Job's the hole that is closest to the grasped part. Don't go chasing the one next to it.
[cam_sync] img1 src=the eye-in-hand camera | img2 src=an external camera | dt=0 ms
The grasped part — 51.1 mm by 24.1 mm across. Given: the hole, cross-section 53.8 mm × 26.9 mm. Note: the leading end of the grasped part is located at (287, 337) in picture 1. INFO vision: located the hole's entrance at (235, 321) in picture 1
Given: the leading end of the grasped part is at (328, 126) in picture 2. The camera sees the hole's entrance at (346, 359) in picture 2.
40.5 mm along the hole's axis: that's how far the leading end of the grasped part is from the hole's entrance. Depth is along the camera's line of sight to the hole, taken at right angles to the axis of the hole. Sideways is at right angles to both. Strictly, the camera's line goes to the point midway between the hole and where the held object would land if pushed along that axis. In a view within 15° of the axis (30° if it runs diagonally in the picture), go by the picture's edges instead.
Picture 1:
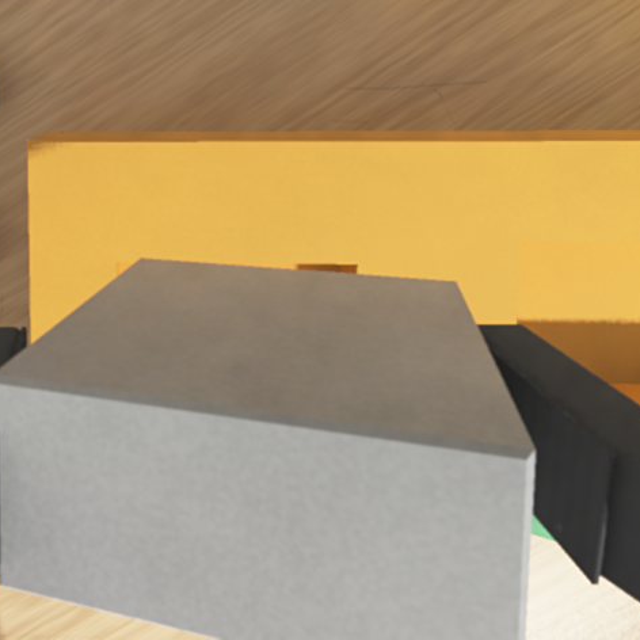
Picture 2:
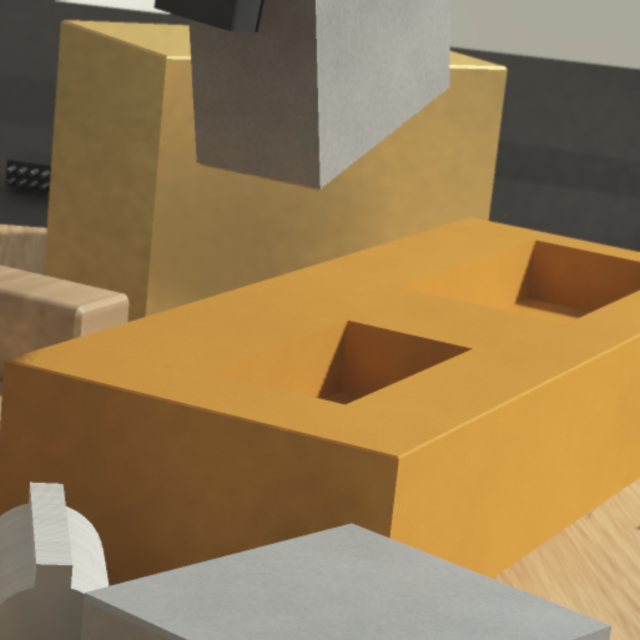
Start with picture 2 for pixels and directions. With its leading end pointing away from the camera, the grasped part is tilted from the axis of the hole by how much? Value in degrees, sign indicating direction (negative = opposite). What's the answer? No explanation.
14
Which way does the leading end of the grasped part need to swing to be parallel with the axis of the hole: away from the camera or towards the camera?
towards
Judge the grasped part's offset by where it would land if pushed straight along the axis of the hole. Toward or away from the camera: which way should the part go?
Toward the camera
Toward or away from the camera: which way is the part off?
Away from the camera
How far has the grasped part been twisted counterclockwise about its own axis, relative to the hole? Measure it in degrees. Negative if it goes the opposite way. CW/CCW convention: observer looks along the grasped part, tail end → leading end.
0
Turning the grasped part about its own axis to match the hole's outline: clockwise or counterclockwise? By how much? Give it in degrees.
0°
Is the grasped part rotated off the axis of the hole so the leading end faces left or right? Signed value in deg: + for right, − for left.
6
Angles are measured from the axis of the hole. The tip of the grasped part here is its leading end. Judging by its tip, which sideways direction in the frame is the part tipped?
Right
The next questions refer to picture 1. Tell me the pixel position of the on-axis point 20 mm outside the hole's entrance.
(246, 353)
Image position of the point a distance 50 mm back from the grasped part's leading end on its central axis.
(239, 496)
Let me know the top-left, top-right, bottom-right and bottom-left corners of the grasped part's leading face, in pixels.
(145, 261), (450, 284), (445, 423), (146, 383)
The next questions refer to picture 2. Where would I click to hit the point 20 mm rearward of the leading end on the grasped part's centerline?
(325, 21)
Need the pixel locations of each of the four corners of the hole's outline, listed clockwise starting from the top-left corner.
(207, 371), (347, 320), (473, 348), (345, 404)
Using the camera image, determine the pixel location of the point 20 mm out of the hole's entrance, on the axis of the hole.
(358, 252)
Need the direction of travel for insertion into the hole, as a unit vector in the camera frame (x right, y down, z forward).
[-0.13, 0.95, 0.28]
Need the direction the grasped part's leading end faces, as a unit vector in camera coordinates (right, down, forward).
[-0.03, 0.86, 0.52]
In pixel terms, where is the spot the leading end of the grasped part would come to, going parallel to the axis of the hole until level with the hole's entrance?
(306, 343)
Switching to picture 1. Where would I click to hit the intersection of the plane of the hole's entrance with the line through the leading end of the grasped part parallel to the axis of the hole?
(254, 276)
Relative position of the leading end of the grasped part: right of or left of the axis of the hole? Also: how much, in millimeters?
right, 8.0 mm
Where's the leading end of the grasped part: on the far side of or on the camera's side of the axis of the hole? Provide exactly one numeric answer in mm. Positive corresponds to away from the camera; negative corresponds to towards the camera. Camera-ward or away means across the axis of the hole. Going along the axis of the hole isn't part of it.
-8.1
